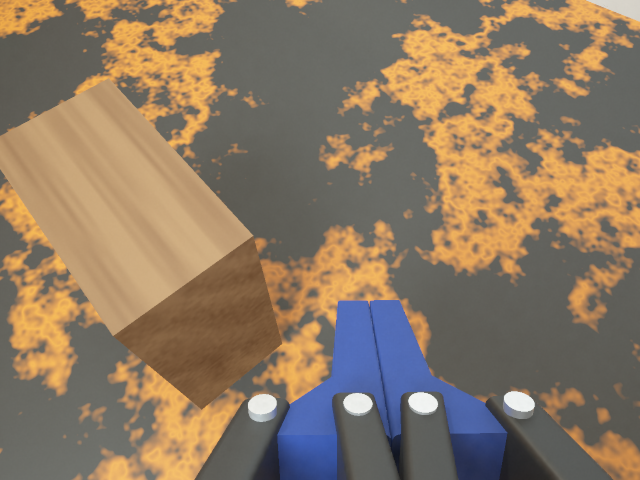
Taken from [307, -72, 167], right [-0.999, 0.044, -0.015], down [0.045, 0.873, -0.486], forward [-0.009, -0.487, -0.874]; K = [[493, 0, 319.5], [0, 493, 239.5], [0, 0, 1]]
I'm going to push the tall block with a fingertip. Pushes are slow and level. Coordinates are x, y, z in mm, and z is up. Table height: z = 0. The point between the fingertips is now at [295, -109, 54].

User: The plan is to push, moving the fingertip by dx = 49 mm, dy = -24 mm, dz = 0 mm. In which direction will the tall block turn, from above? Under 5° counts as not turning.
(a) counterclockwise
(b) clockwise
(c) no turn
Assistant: c

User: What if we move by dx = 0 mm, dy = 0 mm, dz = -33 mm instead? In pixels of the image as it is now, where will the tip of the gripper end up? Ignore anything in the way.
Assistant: [360, 369]

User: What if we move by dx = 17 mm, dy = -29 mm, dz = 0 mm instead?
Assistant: [294, 231]

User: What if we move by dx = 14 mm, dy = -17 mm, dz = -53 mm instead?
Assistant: [313, 337]

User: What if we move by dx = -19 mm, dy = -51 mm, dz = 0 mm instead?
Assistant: [416, 159]

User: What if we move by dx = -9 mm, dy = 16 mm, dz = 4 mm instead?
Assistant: [420, 398]

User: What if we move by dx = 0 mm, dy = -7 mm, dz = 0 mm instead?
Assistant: [365, 305]

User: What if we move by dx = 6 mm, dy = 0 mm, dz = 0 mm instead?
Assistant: [344, 335]

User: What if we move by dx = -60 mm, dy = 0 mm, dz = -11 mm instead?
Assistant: [599, 336]
